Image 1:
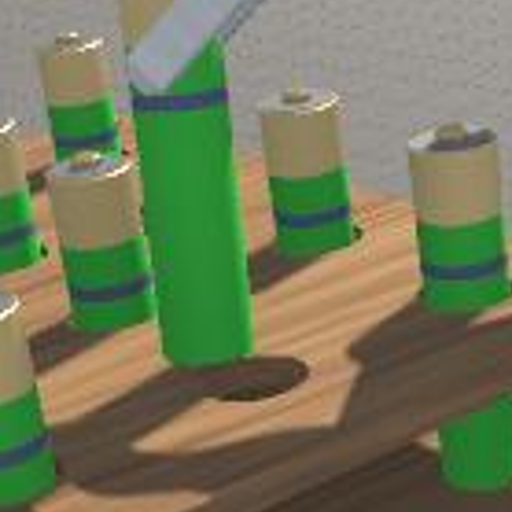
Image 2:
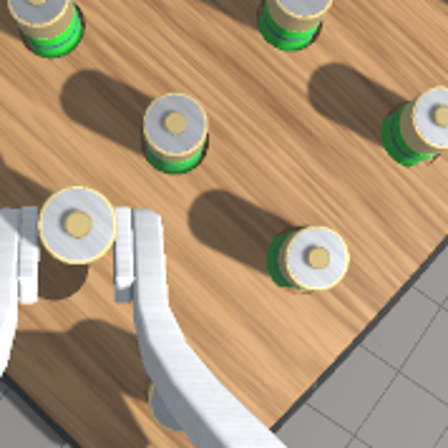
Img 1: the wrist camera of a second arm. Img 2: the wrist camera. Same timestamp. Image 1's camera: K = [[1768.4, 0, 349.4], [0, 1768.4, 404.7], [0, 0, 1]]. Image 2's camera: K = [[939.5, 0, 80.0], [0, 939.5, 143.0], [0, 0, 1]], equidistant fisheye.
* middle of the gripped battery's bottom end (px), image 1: (209, 353)
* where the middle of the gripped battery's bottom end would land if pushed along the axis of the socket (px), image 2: (72, 234)
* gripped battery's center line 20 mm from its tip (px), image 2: (73, 230)
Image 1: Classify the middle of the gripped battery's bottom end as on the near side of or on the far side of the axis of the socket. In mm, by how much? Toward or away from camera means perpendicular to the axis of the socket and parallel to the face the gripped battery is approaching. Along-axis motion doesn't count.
4.7 mm to the far side
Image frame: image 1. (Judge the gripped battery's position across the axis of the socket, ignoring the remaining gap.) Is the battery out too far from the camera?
Yes
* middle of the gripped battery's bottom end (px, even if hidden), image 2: (71, 234)
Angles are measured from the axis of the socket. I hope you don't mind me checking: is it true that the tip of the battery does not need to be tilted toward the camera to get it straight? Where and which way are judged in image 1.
Yes
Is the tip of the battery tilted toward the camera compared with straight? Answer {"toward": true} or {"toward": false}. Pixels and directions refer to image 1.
{"toward": true}
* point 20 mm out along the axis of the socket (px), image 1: (227, 208)
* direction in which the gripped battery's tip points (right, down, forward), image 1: [0.09, 0.95, 0.31]
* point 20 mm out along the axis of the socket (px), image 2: (39, 264)
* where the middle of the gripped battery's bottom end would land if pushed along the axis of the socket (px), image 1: (211, 368)
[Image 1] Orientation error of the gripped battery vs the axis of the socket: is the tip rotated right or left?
left
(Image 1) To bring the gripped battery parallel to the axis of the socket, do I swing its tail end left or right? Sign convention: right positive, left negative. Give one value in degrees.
-3
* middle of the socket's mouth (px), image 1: (253, 377)
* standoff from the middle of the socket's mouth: 1.8 mm
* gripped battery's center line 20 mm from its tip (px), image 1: (189, 179)
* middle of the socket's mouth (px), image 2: (54, 265)
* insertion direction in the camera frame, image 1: [0.12, 0.90, 0.42]
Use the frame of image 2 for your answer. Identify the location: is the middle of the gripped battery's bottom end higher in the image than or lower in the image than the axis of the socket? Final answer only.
higher
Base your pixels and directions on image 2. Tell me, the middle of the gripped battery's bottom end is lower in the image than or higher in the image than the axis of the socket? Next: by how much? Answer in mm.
5.6 mm higher
